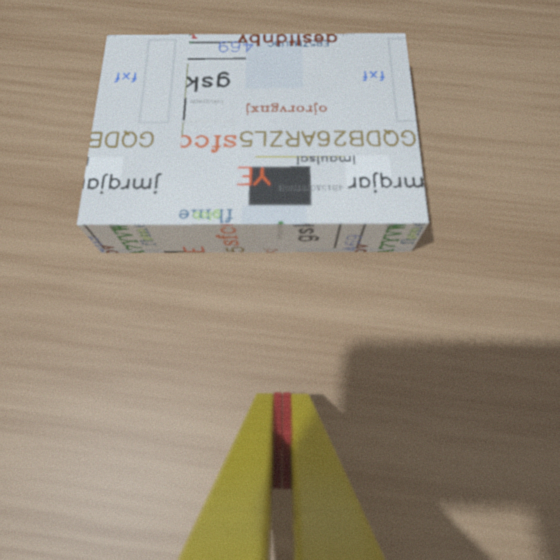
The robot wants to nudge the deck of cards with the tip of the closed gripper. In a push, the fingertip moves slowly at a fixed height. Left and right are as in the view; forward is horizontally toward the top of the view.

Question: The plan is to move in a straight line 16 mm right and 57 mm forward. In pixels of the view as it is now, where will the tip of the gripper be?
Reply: (344, 195)

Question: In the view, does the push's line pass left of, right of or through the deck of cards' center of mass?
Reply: Right of it

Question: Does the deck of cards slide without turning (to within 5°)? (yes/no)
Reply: no

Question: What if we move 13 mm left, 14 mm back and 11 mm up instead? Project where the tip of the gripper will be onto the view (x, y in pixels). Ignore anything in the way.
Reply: (216, 489)
